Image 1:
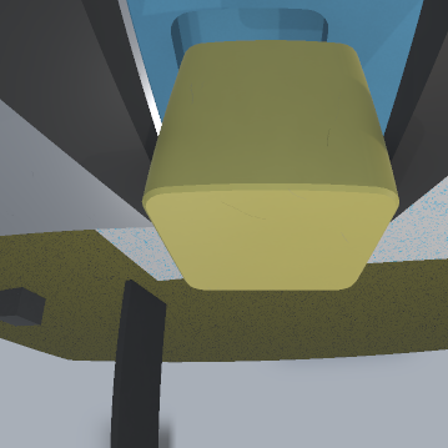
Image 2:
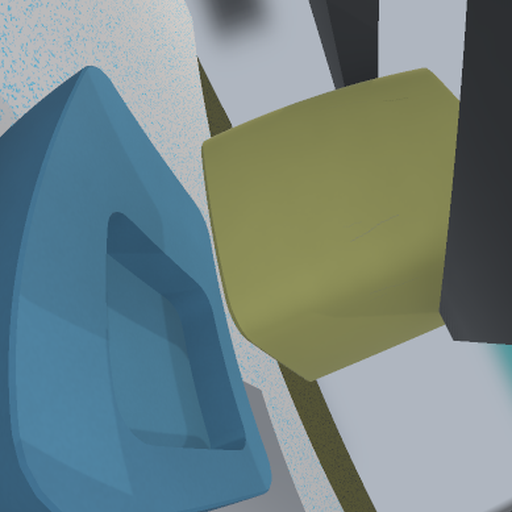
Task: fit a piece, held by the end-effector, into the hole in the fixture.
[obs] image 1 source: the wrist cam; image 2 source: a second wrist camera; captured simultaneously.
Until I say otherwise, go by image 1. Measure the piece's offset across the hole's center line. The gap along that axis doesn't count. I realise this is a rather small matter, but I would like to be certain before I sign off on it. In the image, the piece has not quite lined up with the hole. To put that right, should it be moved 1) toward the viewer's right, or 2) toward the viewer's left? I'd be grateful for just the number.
2
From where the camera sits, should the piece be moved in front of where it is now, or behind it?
behind
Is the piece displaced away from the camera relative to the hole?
No
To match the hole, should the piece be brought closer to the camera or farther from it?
Farther
